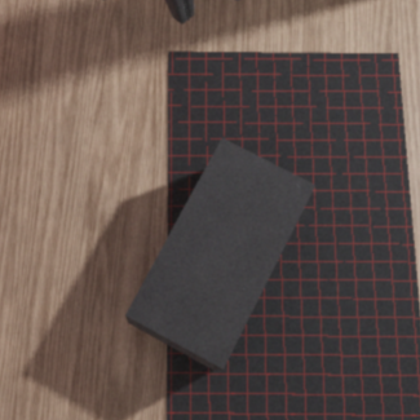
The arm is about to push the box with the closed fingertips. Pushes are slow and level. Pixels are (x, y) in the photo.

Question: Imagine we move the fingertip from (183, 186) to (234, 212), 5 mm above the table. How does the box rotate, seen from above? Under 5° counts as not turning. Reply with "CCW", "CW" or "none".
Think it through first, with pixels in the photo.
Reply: In the photo, it goes mostly right.
The center of mass is at (218, 257). Projected to the push's height, it's at (214, 263).
The push's line passes above the center of mass.
Pushing right, above the center of mass, turns it clockwise.
Answer: CW
